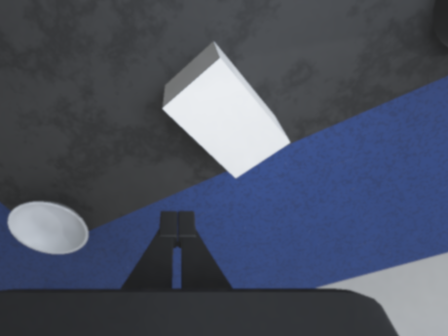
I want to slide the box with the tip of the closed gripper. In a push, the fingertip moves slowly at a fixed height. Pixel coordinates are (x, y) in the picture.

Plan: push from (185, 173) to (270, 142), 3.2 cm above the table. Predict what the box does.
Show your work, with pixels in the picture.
In the picture, it goes mostly right.
The center of mass is at (225, 112). Projected to the push's height, it's at (226, 117).
The push's line passes below the center of mass.
Pushing right, below the center of mass, turns it counterclockwise.
Answer: It slides, and turns counterclockwise by about 40° (seen from above).
